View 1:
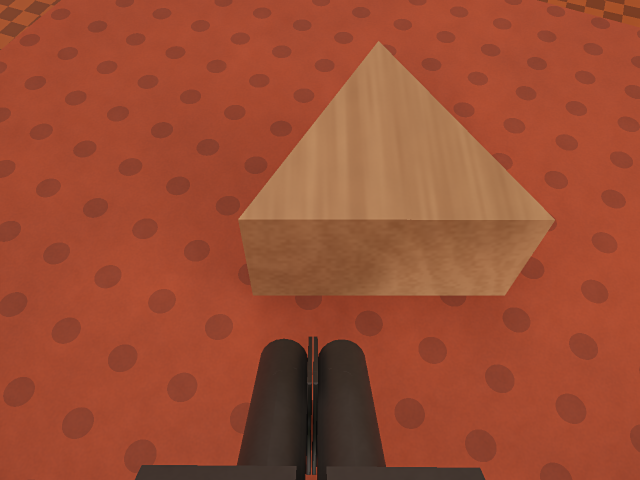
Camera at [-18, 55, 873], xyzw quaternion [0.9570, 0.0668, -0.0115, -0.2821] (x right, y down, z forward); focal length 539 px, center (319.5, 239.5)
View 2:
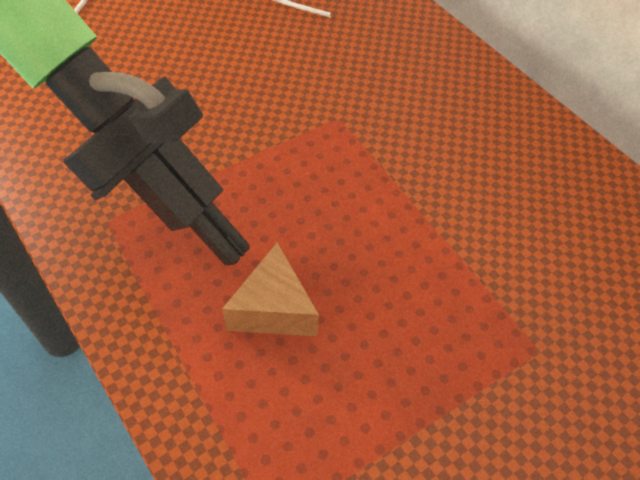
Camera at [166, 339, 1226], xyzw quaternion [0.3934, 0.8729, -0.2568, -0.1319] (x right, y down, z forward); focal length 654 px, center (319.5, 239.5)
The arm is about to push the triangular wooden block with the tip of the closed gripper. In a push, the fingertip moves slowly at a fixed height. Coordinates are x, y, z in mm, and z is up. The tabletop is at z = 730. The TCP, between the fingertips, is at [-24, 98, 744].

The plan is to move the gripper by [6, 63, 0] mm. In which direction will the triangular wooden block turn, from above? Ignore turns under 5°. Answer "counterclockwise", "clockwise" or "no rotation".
clockwise

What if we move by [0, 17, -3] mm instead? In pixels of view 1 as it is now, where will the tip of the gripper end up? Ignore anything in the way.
[321, 317]

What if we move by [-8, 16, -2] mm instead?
[291, 318]
